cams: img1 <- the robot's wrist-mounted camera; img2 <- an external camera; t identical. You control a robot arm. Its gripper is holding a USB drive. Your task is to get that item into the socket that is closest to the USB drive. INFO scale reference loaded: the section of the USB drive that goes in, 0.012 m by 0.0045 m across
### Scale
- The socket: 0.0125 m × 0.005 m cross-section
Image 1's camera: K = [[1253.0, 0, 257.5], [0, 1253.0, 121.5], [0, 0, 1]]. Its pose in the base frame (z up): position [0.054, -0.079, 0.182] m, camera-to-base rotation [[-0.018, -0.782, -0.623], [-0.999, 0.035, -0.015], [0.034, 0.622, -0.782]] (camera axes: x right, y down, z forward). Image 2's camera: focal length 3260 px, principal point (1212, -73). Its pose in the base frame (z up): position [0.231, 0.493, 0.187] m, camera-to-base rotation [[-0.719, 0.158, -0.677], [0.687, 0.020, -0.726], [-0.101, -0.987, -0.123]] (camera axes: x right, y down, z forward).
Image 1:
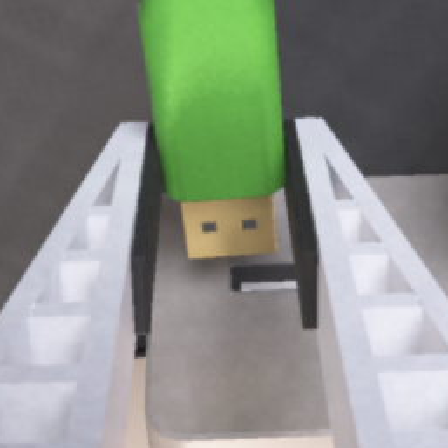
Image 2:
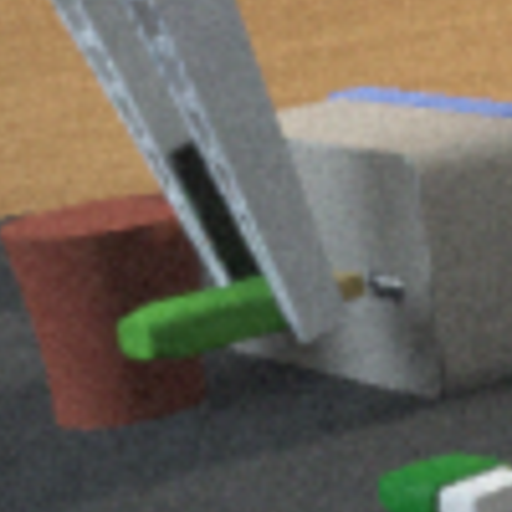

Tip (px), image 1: (232, 244)
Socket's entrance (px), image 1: (274, 277)
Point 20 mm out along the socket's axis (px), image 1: (272, 171)
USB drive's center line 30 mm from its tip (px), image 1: (212, 66)
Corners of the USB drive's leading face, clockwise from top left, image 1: (188, 236), (275, 230), (277, 253), (188, 259)
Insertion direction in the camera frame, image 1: [0.02, 0.78, 0.62]
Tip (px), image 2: (348, 282)
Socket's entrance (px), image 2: (385, 286)
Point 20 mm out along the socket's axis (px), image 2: (293, 311)
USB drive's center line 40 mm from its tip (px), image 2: (159, 333)
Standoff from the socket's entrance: 10.6 mm
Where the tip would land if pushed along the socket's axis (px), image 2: (397, 269)
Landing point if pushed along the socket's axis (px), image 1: (234, 299)

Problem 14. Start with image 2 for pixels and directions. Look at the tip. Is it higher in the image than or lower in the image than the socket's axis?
Higher

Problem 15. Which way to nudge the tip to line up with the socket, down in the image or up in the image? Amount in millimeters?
Down, 2.7 mm

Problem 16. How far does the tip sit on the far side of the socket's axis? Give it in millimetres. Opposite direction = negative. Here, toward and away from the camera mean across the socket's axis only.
-6.5

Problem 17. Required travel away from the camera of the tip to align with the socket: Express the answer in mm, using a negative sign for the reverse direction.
+6.5

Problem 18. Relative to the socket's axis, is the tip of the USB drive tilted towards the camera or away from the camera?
Away
